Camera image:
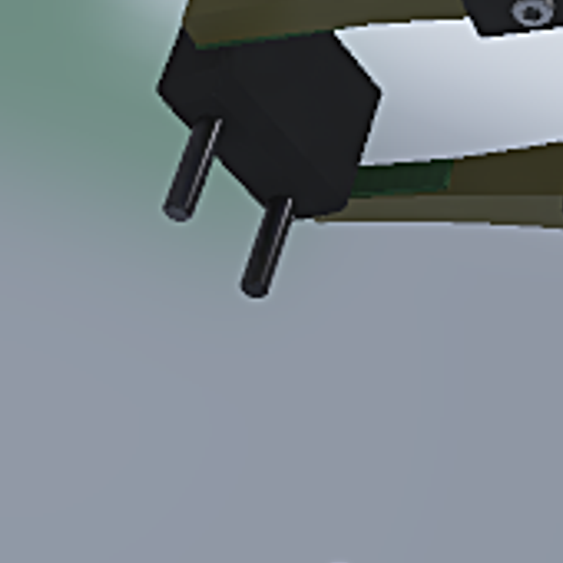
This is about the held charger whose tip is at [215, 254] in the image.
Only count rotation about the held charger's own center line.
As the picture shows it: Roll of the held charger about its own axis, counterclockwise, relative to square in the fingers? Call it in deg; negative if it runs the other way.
+10.0
